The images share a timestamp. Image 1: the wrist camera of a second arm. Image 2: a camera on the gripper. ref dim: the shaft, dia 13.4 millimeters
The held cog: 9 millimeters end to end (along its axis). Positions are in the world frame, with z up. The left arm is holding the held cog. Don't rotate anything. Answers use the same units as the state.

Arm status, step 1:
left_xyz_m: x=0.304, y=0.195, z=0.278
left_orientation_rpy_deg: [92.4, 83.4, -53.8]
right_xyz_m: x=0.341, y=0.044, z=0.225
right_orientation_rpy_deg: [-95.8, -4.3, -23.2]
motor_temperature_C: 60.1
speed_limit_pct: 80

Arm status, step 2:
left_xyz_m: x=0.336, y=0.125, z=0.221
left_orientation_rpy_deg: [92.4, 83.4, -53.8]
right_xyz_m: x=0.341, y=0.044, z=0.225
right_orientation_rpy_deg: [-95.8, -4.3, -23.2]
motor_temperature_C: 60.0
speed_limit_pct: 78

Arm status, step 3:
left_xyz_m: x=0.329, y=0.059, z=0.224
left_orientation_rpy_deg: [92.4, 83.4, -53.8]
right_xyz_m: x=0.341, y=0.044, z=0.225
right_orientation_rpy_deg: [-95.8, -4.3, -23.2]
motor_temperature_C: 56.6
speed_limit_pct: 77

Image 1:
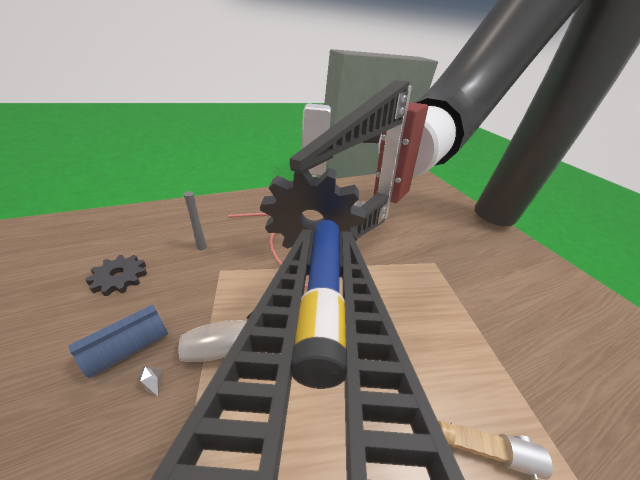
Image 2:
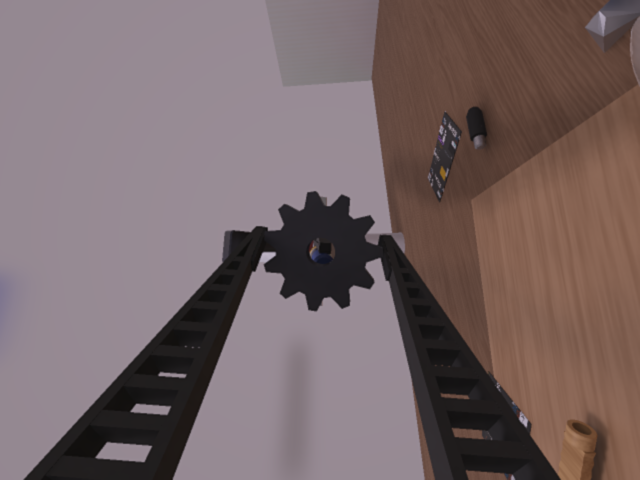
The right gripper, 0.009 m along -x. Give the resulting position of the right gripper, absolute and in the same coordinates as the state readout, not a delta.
x=0.332, y=0.044, z=0.225
